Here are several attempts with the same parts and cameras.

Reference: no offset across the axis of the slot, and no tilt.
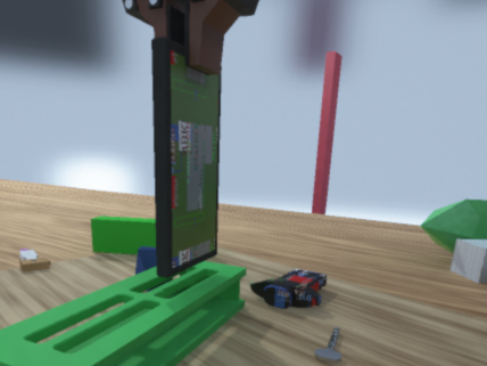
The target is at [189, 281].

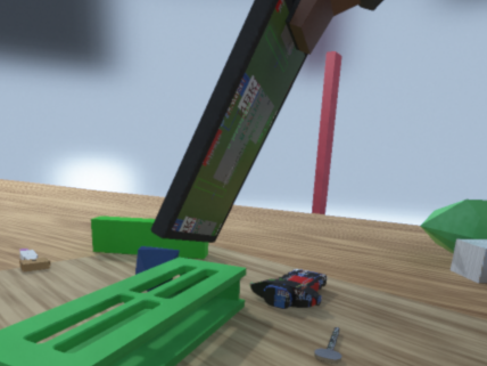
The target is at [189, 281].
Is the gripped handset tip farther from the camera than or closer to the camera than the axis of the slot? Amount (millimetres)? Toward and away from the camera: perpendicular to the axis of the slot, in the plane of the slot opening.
Closer, 27 mm
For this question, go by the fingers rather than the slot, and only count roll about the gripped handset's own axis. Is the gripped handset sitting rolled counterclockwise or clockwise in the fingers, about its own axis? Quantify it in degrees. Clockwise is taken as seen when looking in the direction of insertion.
0°
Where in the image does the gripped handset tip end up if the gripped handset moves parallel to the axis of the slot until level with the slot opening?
[186, 297]
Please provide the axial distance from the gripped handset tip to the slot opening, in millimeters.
33 mm

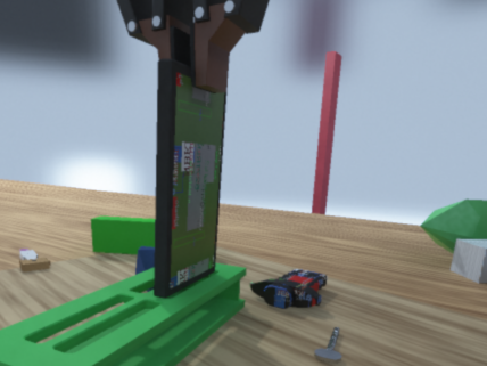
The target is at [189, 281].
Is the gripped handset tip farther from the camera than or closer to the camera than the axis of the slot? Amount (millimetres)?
Closer, 4 mm
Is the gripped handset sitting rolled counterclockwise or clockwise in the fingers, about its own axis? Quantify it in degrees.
0°
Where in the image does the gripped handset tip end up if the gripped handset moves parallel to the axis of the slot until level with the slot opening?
[187, 284]
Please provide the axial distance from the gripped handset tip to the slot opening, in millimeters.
1 mm

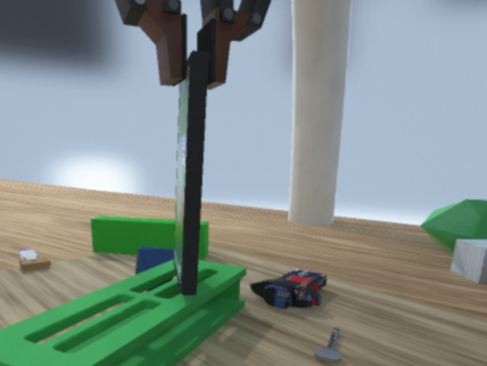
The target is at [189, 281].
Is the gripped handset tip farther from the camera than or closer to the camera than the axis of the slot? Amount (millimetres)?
Closer, 6 mm
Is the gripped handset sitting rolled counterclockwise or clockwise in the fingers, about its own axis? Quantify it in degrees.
Clockwise, 10°
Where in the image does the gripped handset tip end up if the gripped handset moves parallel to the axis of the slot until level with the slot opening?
[183, 284]
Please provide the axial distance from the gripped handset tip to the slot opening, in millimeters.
4 mm

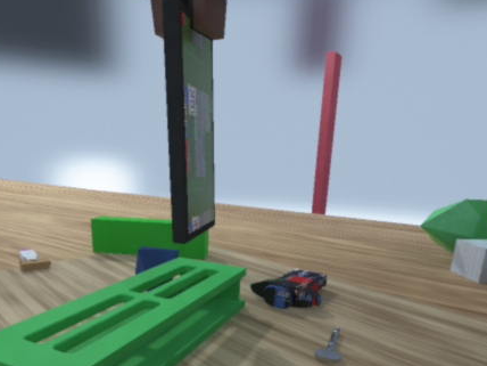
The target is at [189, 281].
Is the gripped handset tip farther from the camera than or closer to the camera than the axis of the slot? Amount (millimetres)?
Farther, 6 mm
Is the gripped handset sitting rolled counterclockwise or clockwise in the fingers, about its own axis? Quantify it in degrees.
Counterclockwise, 12°
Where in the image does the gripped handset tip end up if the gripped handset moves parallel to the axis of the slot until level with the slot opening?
[195, 278]
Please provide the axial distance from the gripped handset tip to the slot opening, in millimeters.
29 mm
